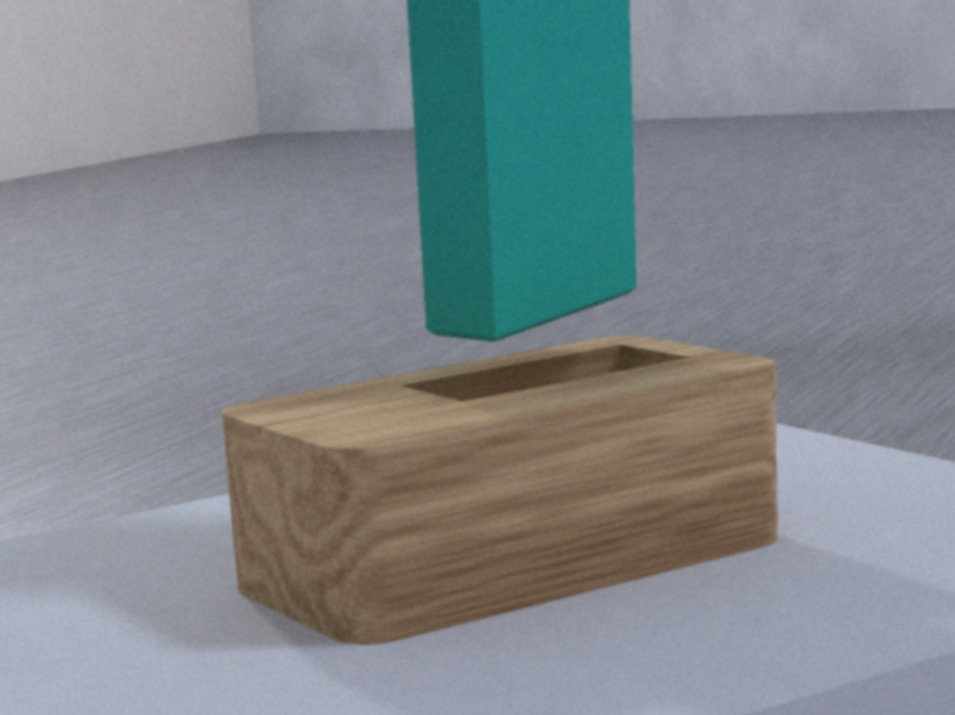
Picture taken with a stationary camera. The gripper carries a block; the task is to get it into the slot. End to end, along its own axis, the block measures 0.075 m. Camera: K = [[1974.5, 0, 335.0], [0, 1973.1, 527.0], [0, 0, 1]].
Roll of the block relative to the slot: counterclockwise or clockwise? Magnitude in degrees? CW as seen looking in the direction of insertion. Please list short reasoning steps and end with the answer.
Across its tip, its midline runs from (506, 311) to (564, 317)
Matched to the slot, that would run from (514, 309) to (555, 319)
So it's rolled about 19° counterclockwise
Final answer: 19° counterclockwise
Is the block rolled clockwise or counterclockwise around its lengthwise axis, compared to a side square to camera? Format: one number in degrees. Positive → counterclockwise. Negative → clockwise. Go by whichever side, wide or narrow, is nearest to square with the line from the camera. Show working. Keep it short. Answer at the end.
Across its tip, its midline runs from (506, 311) to (564, 317)
Square to the camera, that would run from (499, 315) to (570, 312)
So it's rolled about 36° clockwise
Final answer: -36
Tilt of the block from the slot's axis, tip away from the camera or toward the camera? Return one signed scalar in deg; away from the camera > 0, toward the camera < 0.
3
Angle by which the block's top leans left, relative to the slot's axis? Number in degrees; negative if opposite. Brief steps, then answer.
Tip at (534, 314)
30 mm back along its center line: (526, 115)
If it were straight, that would be at (525, 114)
The difference has a component of 1.6 px right
At about 6.79 px/mm, that's 1.6 / 6.79 = 0.2 mm
Its top leans asin(0.2 / 30) = 0° that way
Final answer: 0
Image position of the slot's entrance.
(545, 371)
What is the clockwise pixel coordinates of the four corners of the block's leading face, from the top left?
(435, 335), (571, 288), (628, 294), (494, 342)
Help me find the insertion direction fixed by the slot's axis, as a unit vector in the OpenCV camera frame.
[0.07, 0.96, 0.26]
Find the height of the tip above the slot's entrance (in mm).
8.6
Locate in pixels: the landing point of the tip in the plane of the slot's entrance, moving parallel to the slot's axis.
(537, 369)
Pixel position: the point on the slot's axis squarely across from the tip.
(543, 315)
